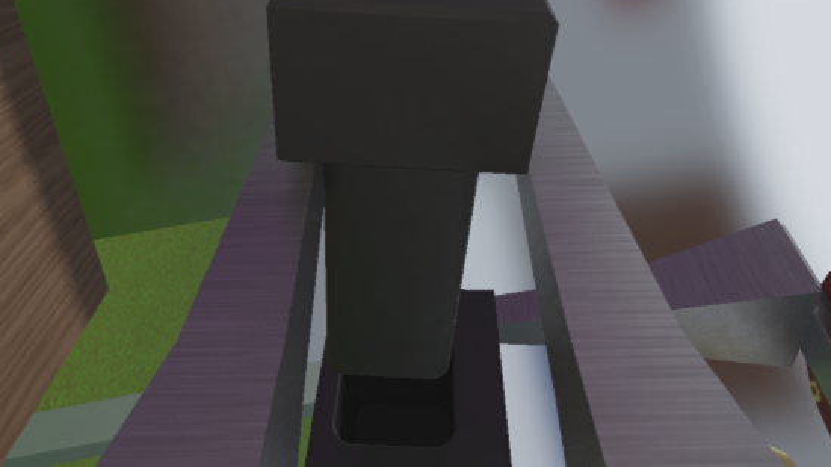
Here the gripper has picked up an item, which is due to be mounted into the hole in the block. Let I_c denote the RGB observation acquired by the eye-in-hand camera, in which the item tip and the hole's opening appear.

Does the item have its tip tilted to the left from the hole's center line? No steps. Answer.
yes
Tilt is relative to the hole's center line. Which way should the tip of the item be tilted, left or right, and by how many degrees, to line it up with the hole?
Right, 5 degrees
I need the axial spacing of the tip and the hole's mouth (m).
0.0192
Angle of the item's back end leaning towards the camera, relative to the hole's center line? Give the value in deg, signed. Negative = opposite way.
-1
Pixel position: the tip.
[390, 320]
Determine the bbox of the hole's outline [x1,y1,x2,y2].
[332, 329, 454, 446]
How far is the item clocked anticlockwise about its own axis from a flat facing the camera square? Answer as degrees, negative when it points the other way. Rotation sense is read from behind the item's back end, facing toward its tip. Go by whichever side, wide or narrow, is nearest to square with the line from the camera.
+1
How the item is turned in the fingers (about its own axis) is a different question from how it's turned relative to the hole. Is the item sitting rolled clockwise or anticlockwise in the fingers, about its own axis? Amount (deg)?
1° clockwise
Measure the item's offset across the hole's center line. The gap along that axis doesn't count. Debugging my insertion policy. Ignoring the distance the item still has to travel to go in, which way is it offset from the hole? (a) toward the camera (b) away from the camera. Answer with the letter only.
b
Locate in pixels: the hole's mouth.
[396, 383]
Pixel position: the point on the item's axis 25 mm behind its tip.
[395, 235]
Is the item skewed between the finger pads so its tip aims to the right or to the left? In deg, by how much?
5° left
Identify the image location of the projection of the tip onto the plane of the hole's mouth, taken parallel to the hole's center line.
[394, 372]
